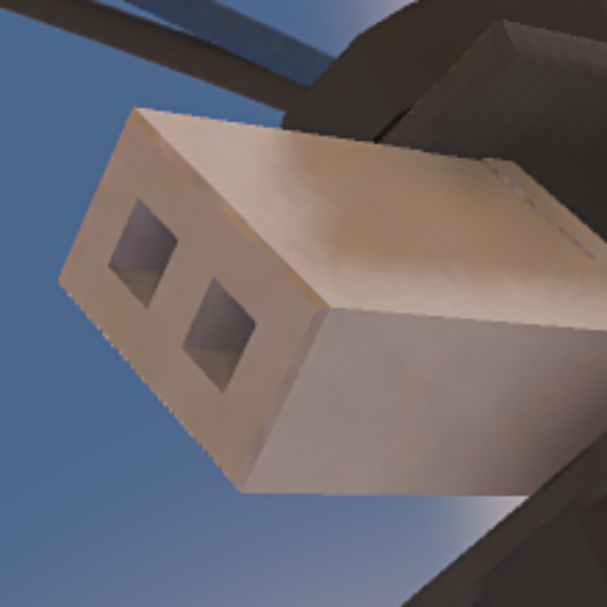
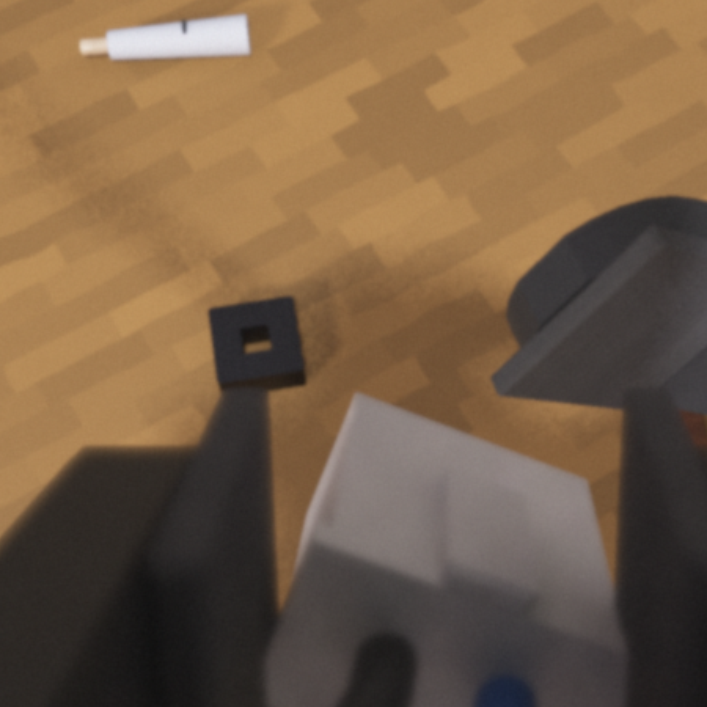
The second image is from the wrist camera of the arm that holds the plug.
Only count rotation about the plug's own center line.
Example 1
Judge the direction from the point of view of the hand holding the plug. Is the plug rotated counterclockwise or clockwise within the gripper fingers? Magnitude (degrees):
clockwise, 22 degrees
